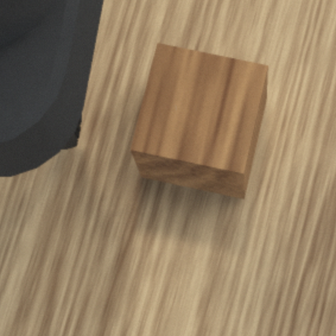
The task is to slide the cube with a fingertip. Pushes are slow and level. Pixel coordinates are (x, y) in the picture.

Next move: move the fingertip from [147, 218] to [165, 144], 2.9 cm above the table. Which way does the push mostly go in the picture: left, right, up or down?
up

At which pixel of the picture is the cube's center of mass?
[202, 123]

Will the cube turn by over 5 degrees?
Yes
